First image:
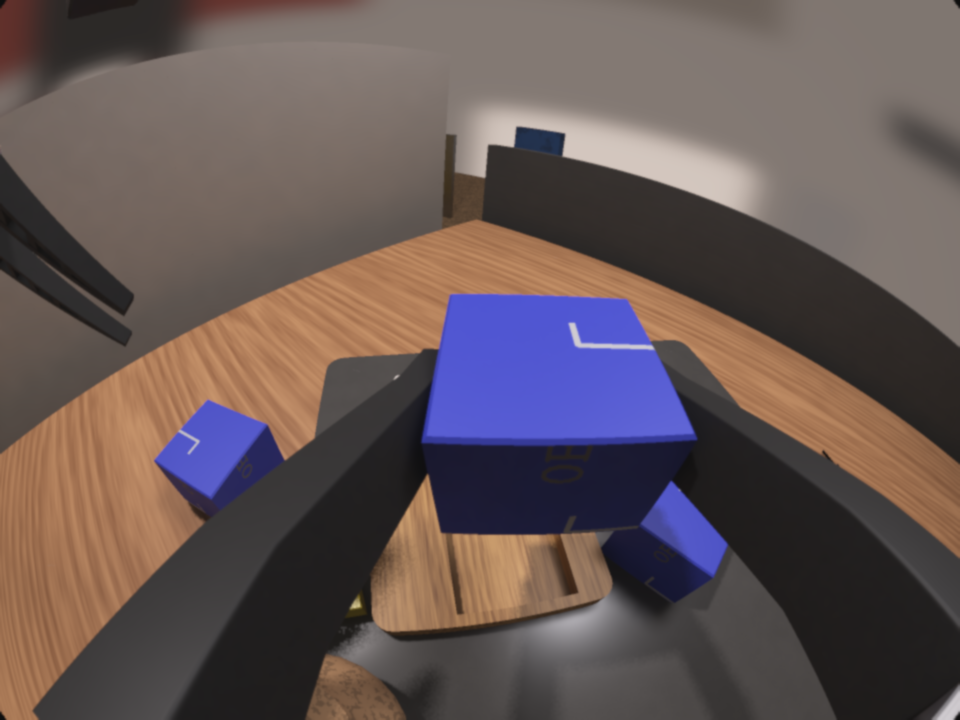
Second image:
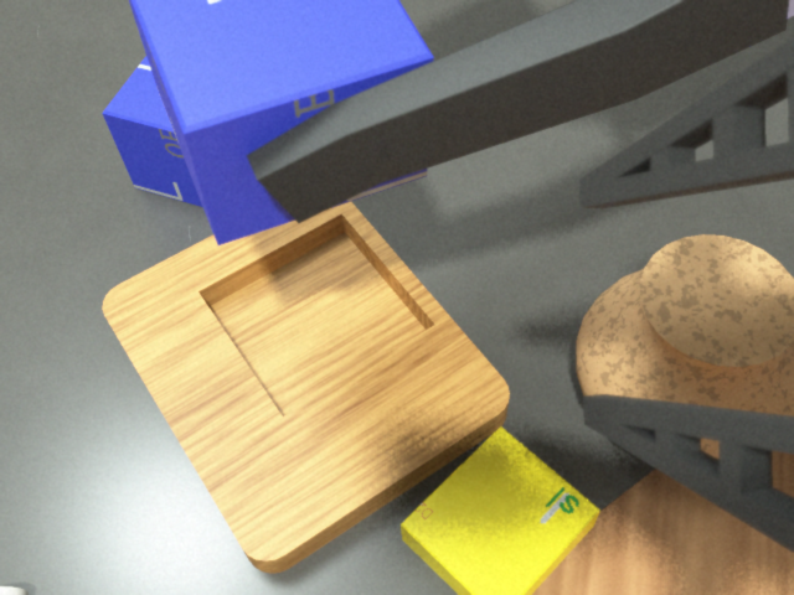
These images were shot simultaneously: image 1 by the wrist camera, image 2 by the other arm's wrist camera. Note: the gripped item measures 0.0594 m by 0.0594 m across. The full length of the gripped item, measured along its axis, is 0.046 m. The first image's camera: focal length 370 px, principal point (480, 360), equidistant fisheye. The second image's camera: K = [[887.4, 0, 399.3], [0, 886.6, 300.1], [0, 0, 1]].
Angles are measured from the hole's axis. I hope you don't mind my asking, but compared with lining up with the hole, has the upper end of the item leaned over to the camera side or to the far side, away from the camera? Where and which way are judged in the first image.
Camera side

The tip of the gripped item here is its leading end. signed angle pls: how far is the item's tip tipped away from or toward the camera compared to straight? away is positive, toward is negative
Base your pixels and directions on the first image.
+3°

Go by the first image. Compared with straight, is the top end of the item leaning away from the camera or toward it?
Toward

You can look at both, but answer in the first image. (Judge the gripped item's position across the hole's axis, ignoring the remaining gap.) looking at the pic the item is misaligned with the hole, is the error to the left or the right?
to the left

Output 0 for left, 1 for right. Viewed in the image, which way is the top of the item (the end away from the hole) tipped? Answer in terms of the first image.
0

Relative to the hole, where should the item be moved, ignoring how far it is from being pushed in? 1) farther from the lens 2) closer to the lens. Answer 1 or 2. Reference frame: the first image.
1

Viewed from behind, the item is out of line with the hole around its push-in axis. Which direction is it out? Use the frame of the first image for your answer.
Clockwise

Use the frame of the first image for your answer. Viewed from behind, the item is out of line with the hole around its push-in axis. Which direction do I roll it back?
Counterclockwise
